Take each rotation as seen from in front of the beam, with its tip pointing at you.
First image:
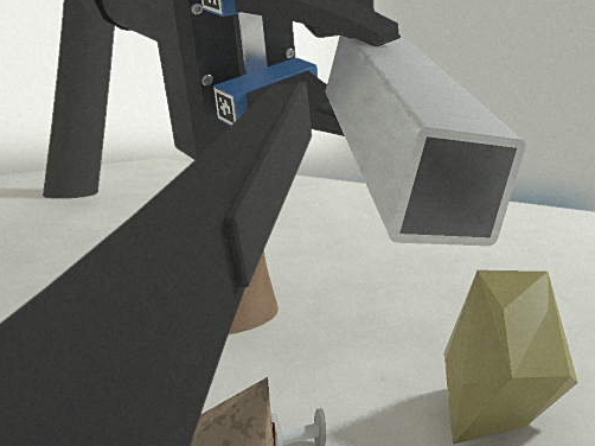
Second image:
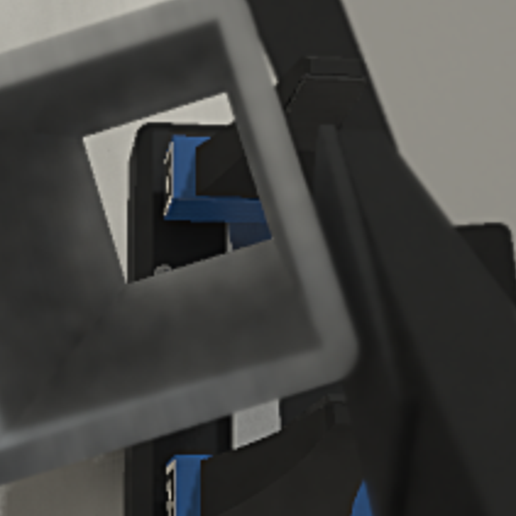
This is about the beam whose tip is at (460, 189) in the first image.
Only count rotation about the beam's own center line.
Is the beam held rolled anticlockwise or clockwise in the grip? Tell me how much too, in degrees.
18° clockwise
